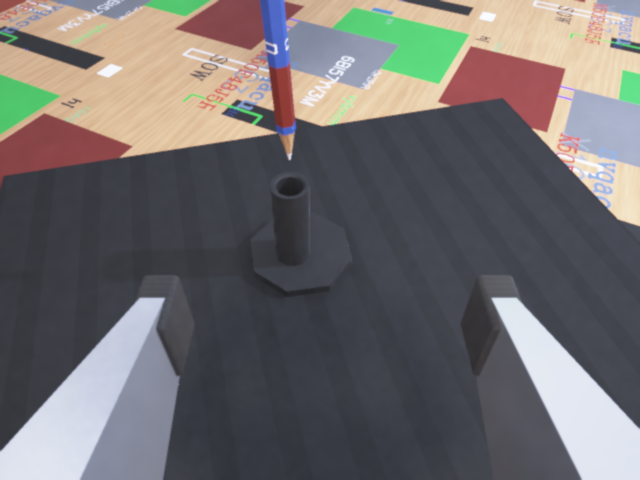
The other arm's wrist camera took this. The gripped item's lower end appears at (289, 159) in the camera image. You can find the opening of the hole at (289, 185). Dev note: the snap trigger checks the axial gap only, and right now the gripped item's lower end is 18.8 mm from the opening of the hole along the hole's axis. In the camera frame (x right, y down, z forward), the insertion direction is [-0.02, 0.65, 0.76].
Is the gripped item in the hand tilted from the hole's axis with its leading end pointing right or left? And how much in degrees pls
3° right
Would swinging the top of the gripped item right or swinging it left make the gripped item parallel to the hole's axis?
right
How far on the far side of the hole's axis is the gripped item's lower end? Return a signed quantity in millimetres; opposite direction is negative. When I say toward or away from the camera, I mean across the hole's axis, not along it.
-2.9
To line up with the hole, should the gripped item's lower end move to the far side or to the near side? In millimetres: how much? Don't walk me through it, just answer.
2.9 mm to the far side
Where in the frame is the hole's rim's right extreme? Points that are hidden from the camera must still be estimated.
(303, 184)
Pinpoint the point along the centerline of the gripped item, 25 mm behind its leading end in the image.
(284, 111)
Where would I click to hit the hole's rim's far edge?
(289, 175)
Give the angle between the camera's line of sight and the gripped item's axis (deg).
53
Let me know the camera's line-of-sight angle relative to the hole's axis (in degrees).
47
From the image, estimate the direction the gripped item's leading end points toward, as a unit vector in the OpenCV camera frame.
[0.03, 0.67, 0.74]
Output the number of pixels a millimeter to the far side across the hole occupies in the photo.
1.4
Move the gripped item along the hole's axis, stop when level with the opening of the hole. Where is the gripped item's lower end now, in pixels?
(290, 189)
